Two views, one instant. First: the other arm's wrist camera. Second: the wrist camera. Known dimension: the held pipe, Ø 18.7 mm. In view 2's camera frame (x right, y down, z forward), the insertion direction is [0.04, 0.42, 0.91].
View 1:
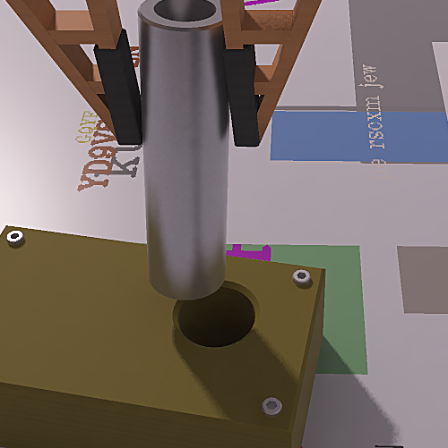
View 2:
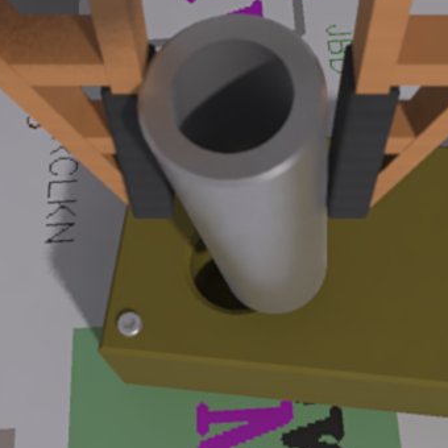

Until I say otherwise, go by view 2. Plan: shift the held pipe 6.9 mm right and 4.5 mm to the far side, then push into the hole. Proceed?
No. That move goes the wrong way. Tilt the held pipe's rear end 3.7° right and 7.0° to the far side, pivoting on its lower end. Shift the held pipe 6.9 mm left and 4.5 mm to the far side. Then guide it straight in.
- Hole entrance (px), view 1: x=216, y=312
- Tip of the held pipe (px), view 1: x=186, y=274
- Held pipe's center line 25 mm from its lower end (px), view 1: x=186, y=190
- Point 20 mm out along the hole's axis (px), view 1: x=211, y=257
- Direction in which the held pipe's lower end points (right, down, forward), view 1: [-0.05, 0.81, 0.58]
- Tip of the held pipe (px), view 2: x=275, y=262
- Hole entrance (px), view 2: x=238, y=261
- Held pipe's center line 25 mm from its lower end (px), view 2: x=264, y=223
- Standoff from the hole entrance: 9.3 mm
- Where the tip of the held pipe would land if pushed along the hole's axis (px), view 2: x=275, y=280
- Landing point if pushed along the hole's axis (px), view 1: x=189, y=299

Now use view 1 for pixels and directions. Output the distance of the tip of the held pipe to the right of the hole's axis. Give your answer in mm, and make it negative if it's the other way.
-6.2

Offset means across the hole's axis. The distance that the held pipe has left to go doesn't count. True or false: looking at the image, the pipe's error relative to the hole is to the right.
False

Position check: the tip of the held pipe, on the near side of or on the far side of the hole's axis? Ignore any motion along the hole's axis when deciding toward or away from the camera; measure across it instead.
Far side

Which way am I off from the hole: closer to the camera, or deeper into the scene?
Deeper into the scene.
